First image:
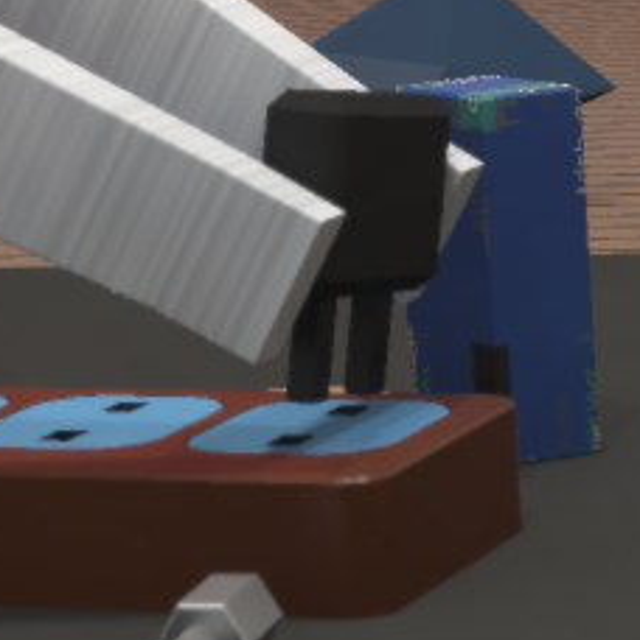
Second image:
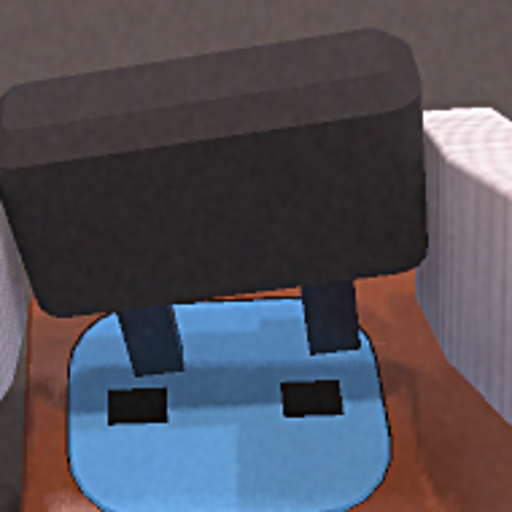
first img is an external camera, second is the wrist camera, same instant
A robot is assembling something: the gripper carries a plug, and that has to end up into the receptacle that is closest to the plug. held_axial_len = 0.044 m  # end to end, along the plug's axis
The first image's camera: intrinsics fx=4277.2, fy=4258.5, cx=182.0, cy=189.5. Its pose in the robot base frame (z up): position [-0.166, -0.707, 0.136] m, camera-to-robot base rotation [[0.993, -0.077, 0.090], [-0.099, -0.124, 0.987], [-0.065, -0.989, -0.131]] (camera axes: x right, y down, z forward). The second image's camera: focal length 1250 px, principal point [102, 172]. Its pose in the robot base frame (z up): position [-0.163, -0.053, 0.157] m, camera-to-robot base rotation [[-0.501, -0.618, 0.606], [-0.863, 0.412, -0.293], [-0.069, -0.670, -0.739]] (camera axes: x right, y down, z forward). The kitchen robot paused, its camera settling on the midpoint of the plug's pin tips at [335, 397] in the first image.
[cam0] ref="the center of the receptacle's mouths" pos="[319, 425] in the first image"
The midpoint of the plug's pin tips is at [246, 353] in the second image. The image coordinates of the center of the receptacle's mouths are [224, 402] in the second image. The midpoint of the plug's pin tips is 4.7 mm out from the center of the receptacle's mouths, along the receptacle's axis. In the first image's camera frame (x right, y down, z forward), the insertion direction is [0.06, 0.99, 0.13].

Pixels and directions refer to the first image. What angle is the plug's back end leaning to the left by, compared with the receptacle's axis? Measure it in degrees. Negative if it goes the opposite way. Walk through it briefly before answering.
Leading end at [335, 397]
30 mm back along its center line: [354, 191]
If it were straight, that would be at [323, 192]
The difference has a component of 31.2 px to the right
At about 6.99 px/mm, that's 31.2 / 6.99 = 4.5 mm
Its back end leans asin(4.5 / 30) = 9° that way, so its leading end points to the left
Answer: -9
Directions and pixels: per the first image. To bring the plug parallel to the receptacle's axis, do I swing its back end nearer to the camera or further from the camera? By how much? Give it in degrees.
5 deg nearer
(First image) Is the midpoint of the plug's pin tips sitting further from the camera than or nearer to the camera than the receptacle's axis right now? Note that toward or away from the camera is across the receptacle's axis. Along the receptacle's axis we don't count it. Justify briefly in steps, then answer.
The first image: leading end at [335, 397], receptacle at [319, 425]
The second image: leading end at [246, 353], receptacle at [224, 402]
Let g be the gap along the axis, d the offset away from the first image's camera, and s the offset to the right in the first image
s ≈ 2.6 mm
In the first image it looks 3.8 mm out along the axis: 0.98 g + 0.19 d = 3.8
In the second image it looks 2.7 mm across the axis (right is positive): -0.89 d - 0.46 s = 2.7
Solving: g = 4.7 mm, d = -4.4 mm
Answer: Nearer
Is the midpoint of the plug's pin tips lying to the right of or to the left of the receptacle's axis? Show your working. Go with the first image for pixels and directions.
Leading end at [335, 397], receptacle at [319, 425]
Gap along the axis ≈ 4.7 mm
Pushed straight in, it lands at [337, 429]
Its miss has a component of 17.8 px to the right
Scale that way ≈ 6.92 px/mm
Offset = 17.8 / 6.92 = 2.6 mm
Answer: Right
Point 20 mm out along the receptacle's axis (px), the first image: [311, 289]
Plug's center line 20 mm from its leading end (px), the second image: [224, 243]
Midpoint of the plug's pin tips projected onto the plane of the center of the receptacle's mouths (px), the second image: [245, 374]
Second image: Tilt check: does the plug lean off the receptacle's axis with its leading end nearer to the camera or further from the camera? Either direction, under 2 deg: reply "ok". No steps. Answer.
Nearer
